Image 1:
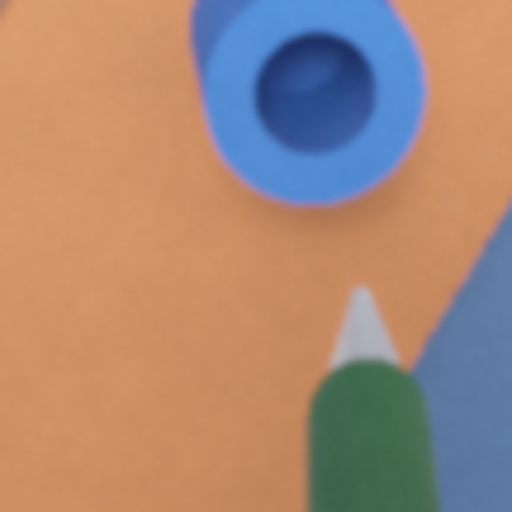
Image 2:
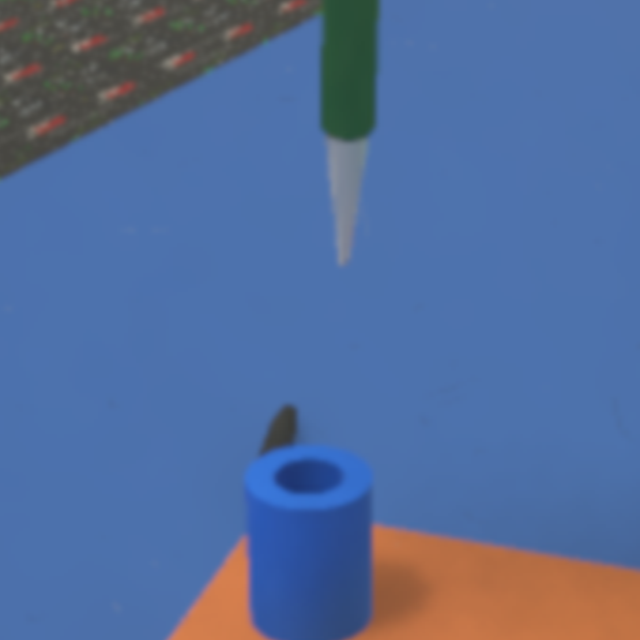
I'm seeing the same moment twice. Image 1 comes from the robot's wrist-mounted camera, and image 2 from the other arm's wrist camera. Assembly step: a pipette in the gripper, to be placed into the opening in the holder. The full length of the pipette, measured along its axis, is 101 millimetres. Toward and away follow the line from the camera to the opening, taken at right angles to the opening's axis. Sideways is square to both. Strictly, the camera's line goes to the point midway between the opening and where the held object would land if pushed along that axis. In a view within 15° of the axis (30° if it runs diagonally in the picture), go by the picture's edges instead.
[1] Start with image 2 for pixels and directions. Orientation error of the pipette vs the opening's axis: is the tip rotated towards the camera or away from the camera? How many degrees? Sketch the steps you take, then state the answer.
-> Tip at (343, 263)
30 mm back along its center line: (348, 98)
If it were straight, that would be at (343, 91)
The difference has a component of 6.3 px towards the camera
At about 2.1 px/mm, that's 6.3 / 2.1 = 3.0 mm
Its tail end leans asin(3.0 / 30) = 6° that way, so its tip points away from the camera
=> away, 6°

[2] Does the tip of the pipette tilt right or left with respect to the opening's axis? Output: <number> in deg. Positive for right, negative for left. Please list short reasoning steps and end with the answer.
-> Tip at (343, 263)
30 mm back along its center line: (348, 98)
If it were straight, that would be at (343, 91)
The difference has a component of 4.9 px right
At about 6.34 px/mm, that's 4.9 / 6.34 = 0.8 mm
Its tail end leans asin(0.8 / 30) = 2° that way, so its tip points left
=> -2

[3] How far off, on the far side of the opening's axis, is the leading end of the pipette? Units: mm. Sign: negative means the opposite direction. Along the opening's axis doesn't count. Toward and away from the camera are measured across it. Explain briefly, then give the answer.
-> Image 2: tip at (343, 263), opening at (309, 476)
Image 1: tip at (360, 296), opening at (315, 93)
Let g be the gap along the axis, d the offset away from image 2's camera, and s the offset to the right in image 2
s ≈ 6.3 mm
In image 2 it looks 35.5 mm out along the axis: 0.86 g + 0.51 d - 0.01 s = 35.5
In image 1 it looks -2.8 mm across the axis (right is positive): 0.83 d - 0.56 s = -2.8
Solving: g = 40.8 mm, d = 0.9 mm
=> +0.9

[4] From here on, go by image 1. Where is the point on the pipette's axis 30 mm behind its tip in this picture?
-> (369, 444)

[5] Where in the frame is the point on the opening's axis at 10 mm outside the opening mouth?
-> (326, 120)

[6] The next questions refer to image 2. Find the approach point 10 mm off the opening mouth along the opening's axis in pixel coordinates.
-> (308, 427)

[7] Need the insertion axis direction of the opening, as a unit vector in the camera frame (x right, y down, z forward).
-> [-0.03, 0.88, 0.47]

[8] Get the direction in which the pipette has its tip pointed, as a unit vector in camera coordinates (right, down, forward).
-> [-0.06, 0.83, 0.56]

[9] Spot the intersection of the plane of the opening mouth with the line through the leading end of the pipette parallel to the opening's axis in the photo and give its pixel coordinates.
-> (345, 473)

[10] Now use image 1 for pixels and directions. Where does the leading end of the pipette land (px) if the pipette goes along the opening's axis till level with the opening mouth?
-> (310, 156)
